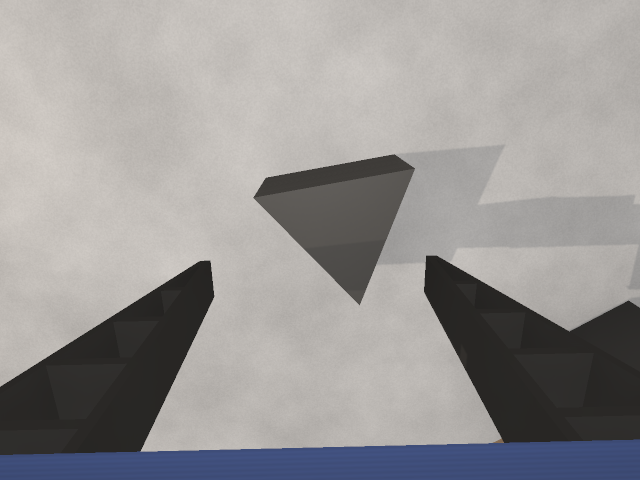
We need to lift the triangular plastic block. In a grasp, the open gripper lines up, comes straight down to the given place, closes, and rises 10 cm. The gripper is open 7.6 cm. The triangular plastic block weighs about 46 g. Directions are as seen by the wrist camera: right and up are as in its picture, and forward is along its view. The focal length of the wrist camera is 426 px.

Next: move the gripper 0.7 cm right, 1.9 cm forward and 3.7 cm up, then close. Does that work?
Yes.

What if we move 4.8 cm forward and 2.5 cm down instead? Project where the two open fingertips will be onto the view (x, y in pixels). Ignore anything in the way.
[238, 322] and [400, 318]

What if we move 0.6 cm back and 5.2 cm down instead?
[208, 430] and [428, 425]

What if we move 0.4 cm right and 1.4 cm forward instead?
[231, 275] and [425, 271]
